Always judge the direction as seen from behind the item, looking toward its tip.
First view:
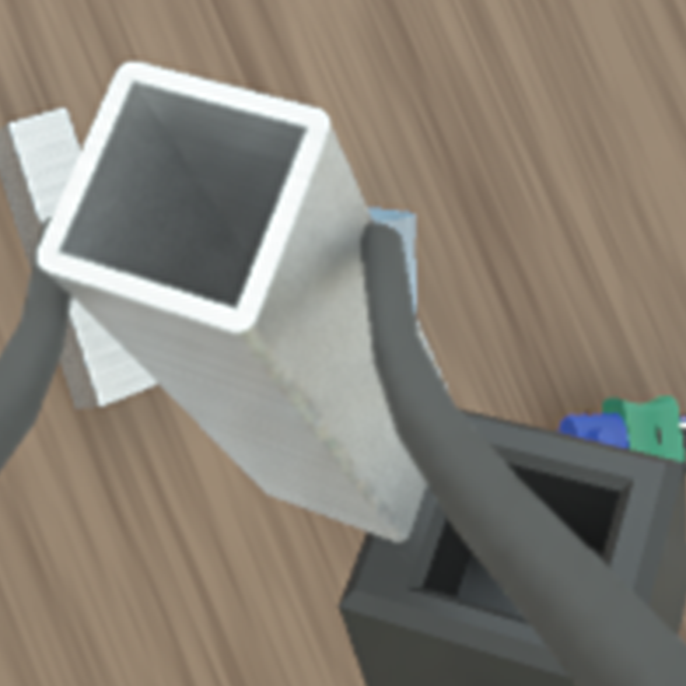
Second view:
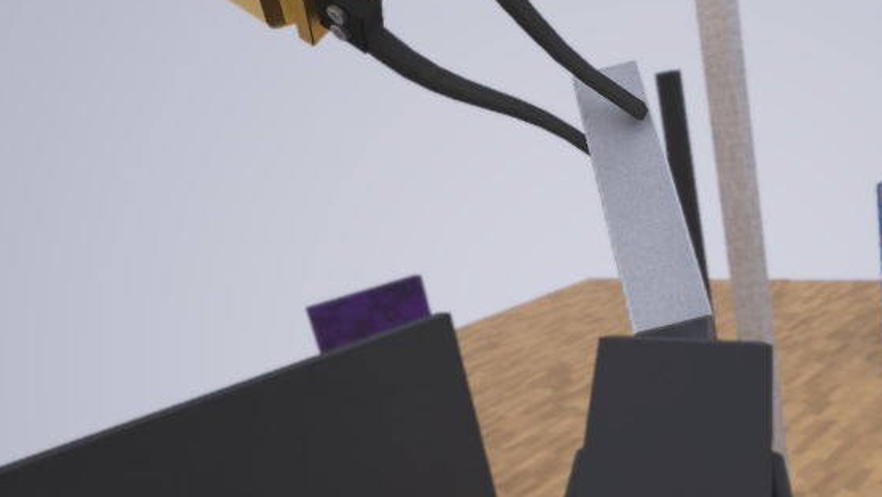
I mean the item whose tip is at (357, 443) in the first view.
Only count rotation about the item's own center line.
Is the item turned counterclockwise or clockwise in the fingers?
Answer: Clockwise
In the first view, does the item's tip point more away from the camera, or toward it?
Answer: Away
